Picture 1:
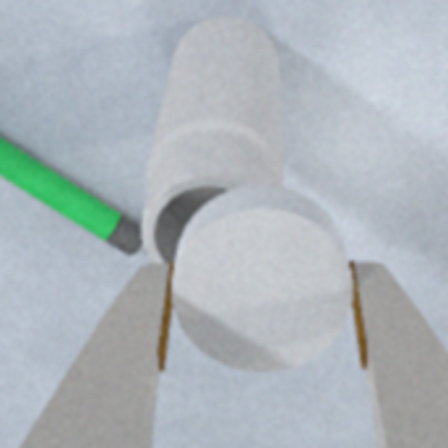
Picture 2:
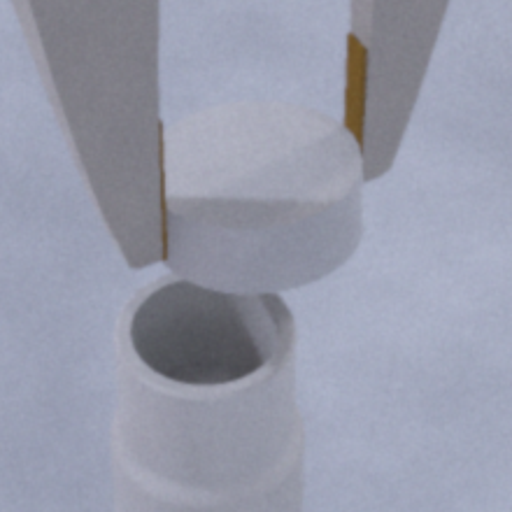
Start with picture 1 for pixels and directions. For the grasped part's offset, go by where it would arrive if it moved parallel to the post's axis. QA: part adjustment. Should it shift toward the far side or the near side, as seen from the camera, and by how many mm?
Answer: Far side, 2.7 mm

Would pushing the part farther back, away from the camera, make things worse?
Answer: No

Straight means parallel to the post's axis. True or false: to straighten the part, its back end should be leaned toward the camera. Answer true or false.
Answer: false

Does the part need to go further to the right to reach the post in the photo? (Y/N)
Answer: N

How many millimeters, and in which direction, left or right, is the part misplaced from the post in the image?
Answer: 9.6 mm, right
